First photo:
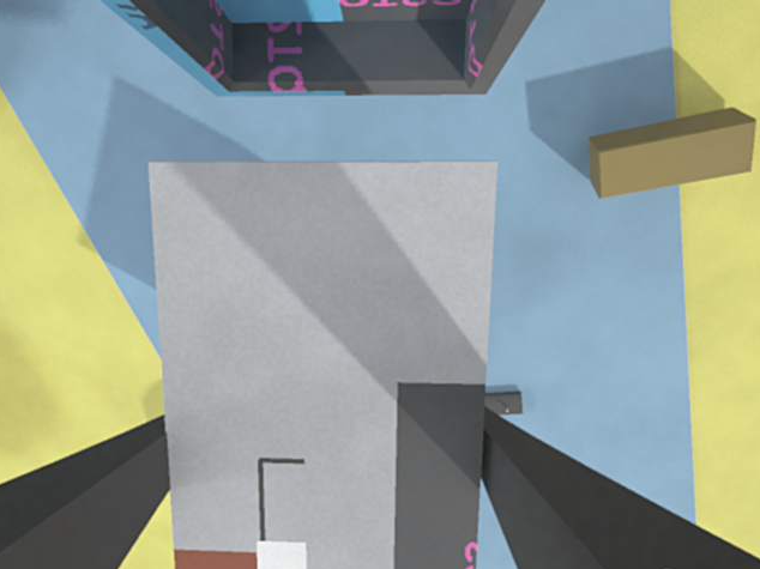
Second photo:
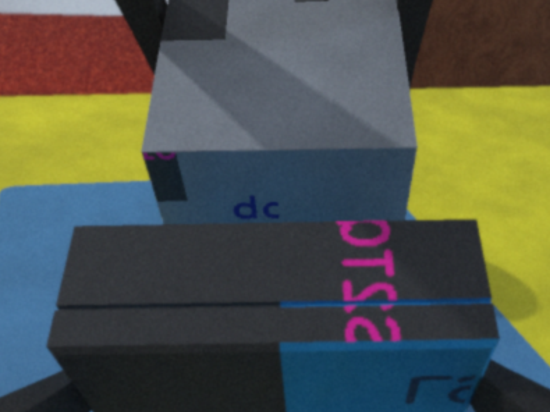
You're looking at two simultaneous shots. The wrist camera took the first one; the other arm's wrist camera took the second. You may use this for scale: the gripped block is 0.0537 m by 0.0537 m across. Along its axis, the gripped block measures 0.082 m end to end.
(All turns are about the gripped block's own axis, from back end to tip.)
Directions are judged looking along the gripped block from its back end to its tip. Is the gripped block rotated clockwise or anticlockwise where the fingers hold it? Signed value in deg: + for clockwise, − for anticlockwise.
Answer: -3
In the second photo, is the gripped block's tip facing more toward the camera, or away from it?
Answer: toward
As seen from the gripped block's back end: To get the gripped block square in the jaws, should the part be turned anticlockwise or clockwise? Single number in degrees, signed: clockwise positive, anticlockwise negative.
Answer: 3
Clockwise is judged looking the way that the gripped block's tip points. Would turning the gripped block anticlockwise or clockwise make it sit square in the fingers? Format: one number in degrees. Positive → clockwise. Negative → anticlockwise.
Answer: 3
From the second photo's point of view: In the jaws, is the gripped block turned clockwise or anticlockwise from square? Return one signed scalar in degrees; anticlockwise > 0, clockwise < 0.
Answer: -3
